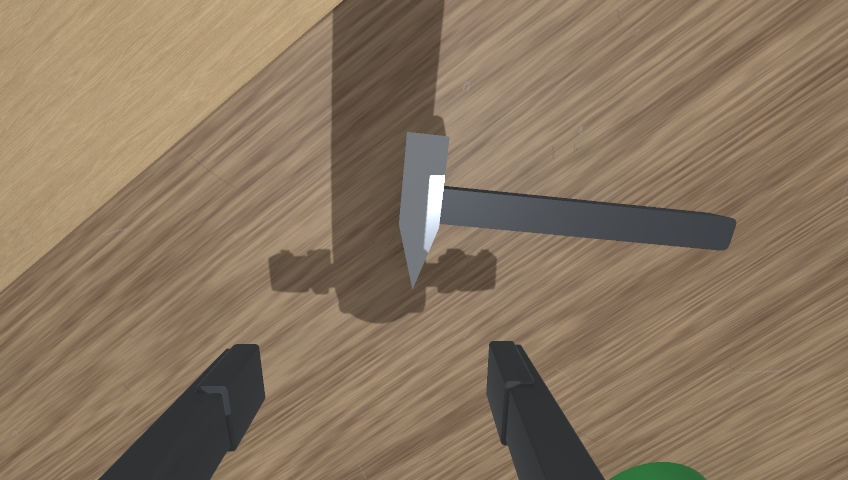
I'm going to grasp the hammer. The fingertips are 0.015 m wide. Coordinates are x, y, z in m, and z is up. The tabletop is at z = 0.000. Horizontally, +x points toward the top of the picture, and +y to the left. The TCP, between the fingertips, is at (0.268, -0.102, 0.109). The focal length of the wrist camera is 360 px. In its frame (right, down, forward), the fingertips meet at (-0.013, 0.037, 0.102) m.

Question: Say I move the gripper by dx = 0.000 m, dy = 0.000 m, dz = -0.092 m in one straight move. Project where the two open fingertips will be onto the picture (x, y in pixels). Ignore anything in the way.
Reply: (332, 265) and (451, 264)

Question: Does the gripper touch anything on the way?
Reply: No

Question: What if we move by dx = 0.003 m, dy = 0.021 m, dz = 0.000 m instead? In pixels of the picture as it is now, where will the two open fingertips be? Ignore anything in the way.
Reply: (183, 364) and (412, 361)

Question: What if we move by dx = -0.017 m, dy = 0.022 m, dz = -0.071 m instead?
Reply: (280, 313) and (411, 311)
